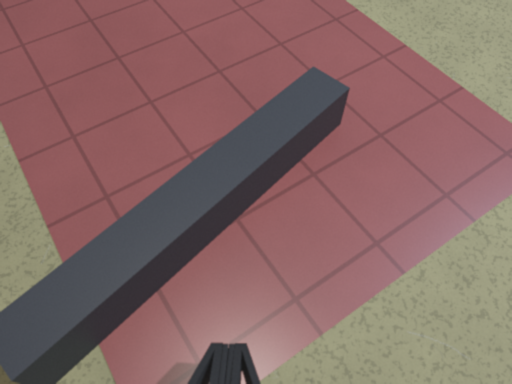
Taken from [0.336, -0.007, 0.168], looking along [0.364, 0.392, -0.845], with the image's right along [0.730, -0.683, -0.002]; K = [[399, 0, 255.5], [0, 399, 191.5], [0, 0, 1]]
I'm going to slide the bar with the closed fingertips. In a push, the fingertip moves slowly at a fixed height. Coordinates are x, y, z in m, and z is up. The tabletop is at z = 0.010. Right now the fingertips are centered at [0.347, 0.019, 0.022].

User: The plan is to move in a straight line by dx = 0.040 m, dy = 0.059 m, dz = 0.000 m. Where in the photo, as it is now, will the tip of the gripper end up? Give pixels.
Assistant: [209, 182]

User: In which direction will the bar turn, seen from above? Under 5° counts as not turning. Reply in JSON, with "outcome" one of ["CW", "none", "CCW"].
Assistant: {"outcome": "none"}

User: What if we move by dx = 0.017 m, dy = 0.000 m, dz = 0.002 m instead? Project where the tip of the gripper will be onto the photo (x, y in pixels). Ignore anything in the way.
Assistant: [264, 317]
